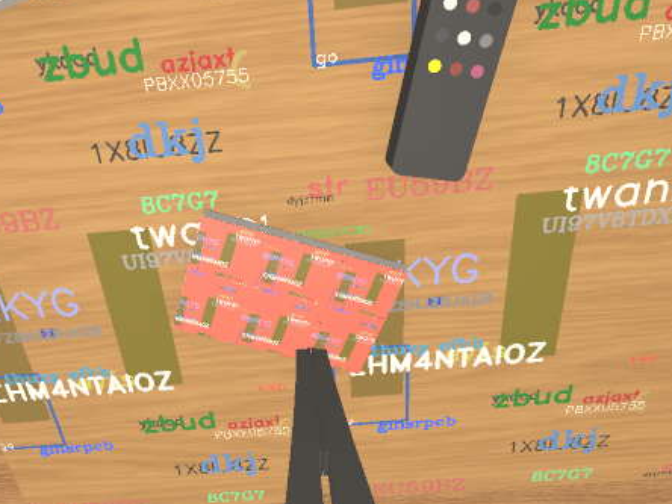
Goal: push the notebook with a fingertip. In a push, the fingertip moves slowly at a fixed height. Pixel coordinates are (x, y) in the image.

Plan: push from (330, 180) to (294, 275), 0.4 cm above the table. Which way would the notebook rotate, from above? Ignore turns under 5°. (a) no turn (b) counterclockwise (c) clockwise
a
